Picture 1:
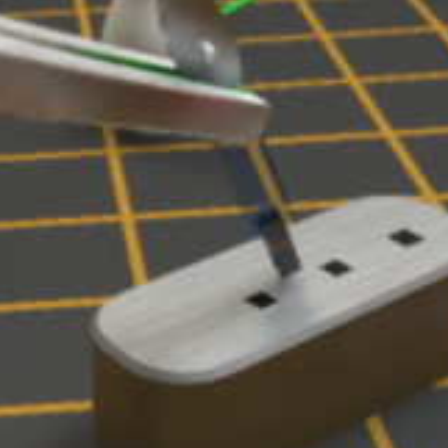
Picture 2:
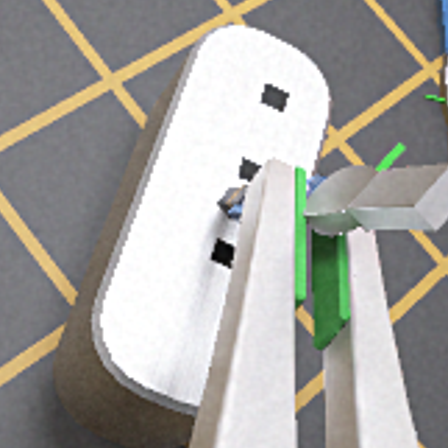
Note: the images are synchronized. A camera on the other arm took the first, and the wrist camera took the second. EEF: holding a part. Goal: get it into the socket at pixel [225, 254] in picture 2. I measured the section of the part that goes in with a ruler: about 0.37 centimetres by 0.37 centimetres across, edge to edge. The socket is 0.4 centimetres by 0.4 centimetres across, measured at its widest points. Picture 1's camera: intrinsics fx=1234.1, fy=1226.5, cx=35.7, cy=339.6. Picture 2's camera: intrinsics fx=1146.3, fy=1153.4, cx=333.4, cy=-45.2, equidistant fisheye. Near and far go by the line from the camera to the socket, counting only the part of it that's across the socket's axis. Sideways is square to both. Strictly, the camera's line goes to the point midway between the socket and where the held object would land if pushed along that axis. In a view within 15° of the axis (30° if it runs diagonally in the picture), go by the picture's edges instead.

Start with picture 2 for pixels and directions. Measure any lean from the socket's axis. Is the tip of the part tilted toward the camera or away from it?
away
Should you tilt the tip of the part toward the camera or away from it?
toward
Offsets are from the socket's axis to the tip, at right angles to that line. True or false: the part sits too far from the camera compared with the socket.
True
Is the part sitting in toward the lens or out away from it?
out
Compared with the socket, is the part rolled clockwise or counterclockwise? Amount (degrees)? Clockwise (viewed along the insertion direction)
Unclear from this view: probably between 46° clockwise and 17° clockwise. A closer look or another angle would help.
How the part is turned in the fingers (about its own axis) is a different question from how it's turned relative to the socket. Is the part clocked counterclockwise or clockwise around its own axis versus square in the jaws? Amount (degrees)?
Can't tell exactly from this view: somewhere between 43° clockwise and 14° clockwise. I'd look again from closer, or from another side.
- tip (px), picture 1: (287, 267)
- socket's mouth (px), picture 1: (261, 300)
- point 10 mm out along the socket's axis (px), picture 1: (264, 245)
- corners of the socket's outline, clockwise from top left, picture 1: (243, 298), (262, 290), (279, 301), (260, 309)
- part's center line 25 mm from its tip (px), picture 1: (247, 163)
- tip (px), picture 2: (230, 202)
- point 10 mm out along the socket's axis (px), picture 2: (250, 227)
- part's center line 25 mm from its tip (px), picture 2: (279, 202)
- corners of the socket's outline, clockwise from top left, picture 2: (217, 238), (240, 248), (233, 269), (210, 259)
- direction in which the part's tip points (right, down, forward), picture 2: [-0.35, 0.21, 0.91]
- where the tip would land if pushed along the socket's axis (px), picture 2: (225, 209)
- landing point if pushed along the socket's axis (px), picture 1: (287, 279)
